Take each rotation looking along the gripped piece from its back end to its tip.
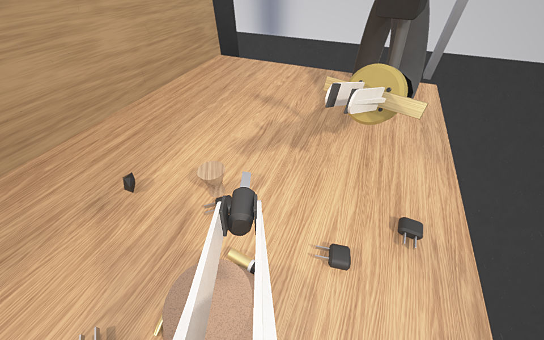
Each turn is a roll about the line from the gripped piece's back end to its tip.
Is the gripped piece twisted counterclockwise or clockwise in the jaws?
clockwise
